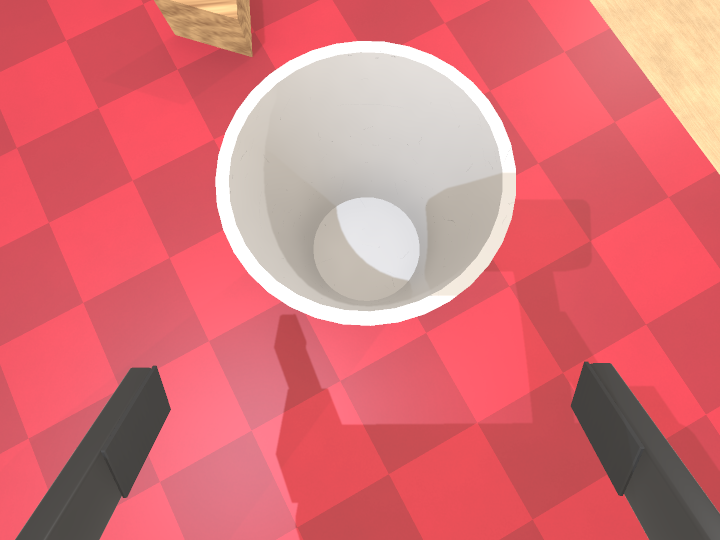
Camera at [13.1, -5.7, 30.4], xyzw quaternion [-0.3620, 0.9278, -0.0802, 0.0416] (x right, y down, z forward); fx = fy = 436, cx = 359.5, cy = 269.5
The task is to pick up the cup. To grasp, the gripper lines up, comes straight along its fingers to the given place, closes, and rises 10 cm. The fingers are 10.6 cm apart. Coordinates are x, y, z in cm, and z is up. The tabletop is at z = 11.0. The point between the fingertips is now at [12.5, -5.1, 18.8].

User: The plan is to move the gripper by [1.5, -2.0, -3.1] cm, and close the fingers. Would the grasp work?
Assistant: No

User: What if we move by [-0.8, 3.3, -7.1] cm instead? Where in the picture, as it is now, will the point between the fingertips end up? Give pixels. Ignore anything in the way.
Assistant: [329, 447]

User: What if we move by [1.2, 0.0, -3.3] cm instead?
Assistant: [342, 353]
